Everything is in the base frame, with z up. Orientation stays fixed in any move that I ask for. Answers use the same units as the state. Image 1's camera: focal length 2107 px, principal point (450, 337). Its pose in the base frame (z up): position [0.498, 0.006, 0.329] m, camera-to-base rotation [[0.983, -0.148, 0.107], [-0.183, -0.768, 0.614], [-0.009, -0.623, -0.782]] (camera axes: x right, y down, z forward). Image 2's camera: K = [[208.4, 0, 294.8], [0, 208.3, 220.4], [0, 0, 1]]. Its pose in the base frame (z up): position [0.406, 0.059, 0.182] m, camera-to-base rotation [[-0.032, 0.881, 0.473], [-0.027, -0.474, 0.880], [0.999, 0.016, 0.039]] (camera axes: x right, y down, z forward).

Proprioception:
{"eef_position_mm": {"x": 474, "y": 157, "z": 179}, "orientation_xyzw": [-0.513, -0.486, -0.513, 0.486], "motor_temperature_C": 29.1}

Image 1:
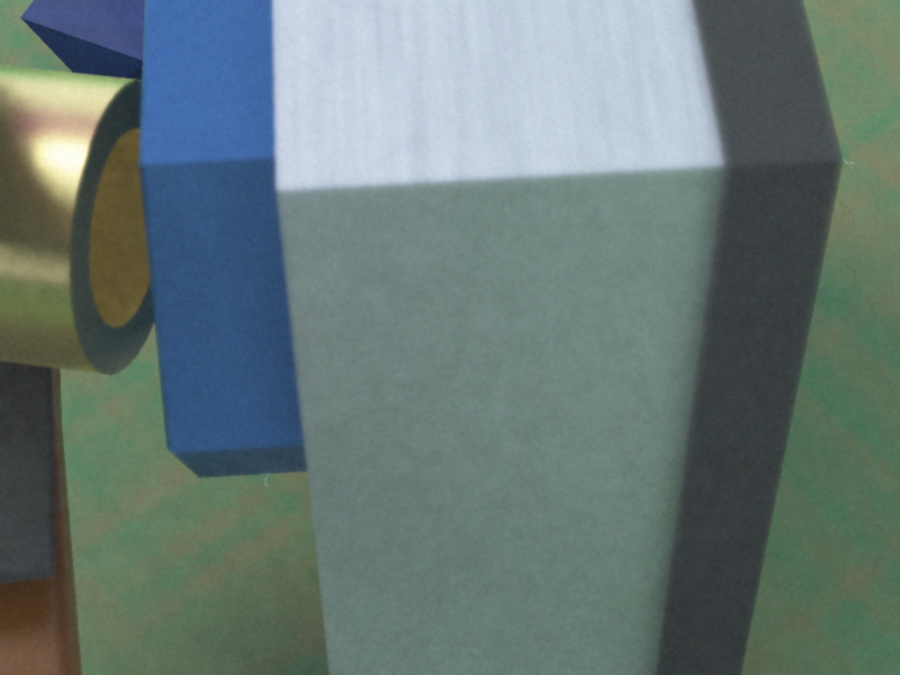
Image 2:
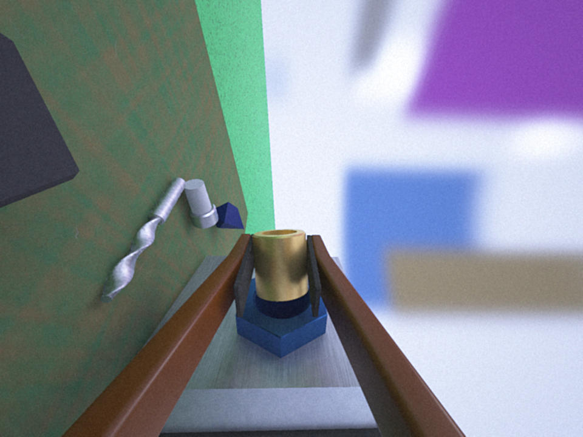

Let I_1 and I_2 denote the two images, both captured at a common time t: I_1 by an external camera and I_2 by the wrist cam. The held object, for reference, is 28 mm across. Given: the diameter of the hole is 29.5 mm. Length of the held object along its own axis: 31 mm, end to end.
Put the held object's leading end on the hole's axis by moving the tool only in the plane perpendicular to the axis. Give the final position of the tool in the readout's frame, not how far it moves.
{"x": 474, "y": 157, "z": 179}
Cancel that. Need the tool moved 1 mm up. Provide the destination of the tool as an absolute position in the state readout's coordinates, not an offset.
{"x": 474, "y": 157, "z": 180}
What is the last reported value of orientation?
[-0.513, -0.486, -0.513, 0.486]
